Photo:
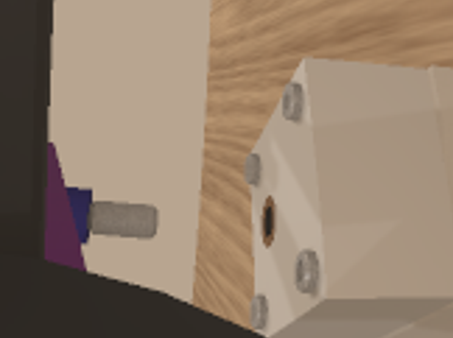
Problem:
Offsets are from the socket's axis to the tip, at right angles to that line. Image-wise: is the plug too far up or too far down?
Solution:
Too far down
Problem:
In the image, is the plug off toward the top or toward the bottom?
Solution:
Bottom
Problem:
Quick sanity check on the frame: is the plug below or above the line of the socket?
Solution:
Below
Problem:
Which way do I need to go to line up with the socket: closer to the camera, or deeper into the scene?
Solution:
Deeper into the scene.
